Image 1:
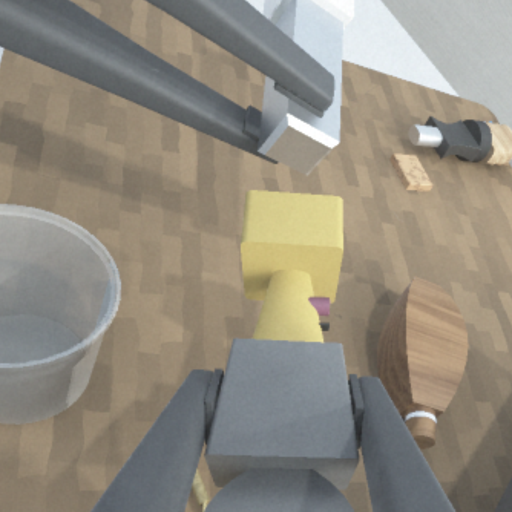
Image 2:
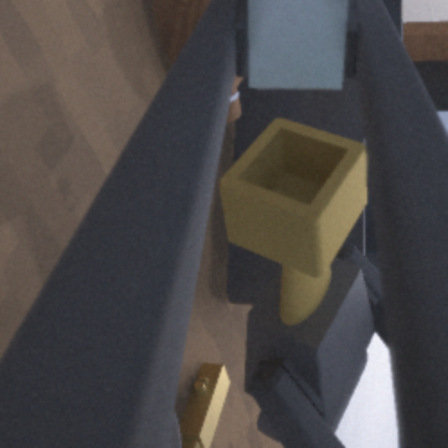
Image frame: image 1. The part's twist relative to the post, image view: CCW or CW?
CCW

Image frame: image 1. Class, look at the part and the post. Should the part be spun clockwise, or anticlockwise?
clockwise

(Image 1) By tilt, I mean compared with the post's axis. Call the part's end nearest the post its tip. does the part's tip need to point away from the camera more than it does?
no
